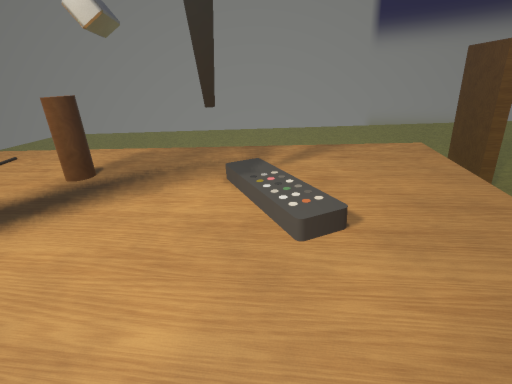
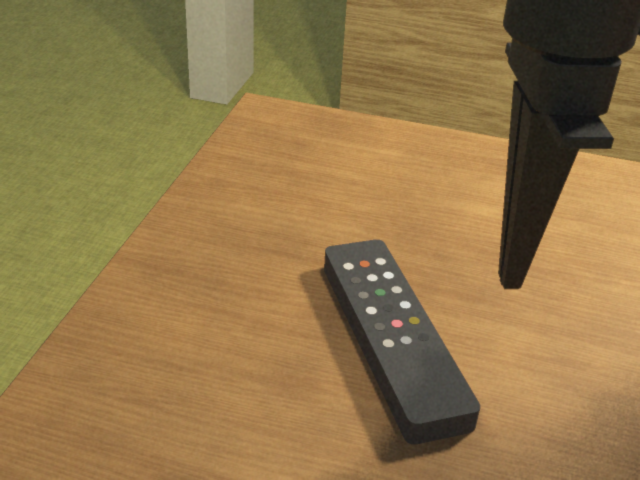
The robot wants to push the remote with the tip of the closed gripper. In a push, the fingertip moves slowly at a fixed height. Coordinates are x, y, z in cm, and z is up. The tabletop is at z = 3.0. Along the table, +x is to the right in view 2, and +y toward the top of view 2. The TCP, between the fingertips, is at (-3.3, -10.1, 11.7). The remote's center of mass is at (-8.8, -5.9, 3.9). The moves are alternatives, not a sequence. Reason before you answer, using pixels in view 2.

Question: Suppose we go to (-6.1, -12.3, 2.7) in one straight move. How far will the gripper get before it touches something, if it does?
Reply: Path of the gripper's tip: (508, 283) to (443, 418)
Height above the table: 8.7 cm to -0.3 cm
After 7.4 cm, a finger hits the remote at (464, 388).
Answer: About 7.4 cm

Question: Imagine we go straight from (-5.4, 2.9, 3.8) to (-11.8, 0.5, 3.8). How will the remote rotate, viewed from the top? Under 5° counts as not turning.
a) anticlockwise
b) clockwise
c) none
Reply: Center of mass: (393, 330)
Path: (429, 251) to (345, 269)
Looking along the push, its line passes 7.0 cm right of the center of mass.
Pushing on the right turns it counterclockwise.
Answer: a

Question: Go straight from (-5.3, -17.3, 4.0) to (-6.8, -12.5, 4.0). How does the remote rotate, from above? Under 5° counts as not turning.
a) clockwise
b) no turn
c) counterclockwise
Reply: Center of mass: (393, 330)
Path: (470, 473) to (434, 405)
The line of the push goes through the center of mass.
That leaves almost no lever to turn it.
Answer: b

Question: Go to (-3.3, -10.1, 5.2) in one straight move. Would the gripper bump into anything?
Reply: Path of the gripper's tip: (508, 283) to (489, 365)
Height above the table: 8.7 cm to 2.2 cm
Nothing is in the way.
Answer: No

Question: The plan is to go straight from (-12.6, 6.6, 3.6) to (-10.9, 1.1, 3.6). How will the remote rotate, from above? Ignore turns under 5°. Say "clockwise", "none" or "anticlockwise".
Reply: Center of mass: (393, 330)
Path: (332, 220) to (357, 266)
The line of the push goes through the center of mass.
That leaves almost no lever to turn it.
Answer: none
